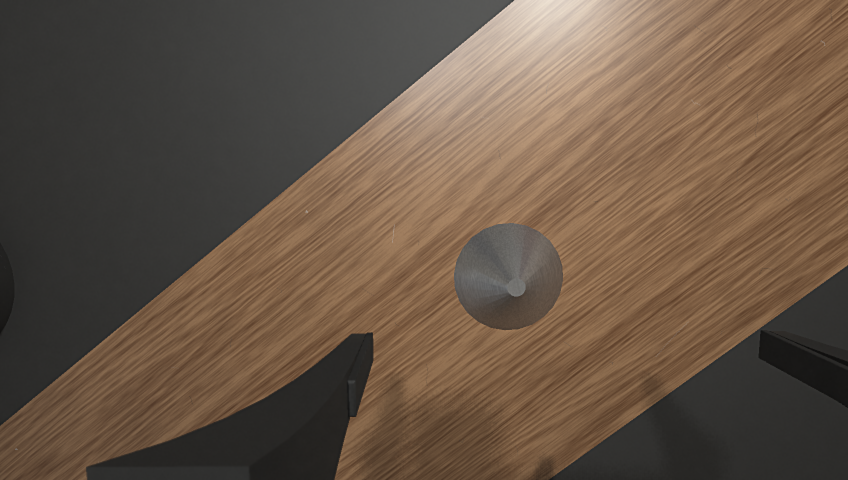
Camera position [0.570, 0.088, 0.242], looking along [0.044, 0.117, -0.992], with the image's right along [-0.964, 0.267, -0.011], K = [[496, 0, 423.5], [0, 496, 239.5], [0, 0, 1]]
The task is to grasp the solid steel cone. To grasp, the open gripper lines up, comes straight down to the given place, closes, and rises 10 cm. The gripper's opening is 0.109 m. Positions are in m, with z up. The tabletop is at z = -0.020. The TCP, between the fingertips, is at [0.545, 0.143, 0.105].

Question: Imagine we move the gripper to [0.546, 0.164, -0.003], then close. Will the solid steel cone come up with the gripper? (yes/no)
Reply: no

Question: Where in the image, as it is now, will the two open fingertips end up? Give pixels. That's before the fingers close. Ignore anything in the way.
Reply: [406, 312] and [622, 310]

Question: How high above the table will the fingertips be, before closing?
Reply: 0.017 m
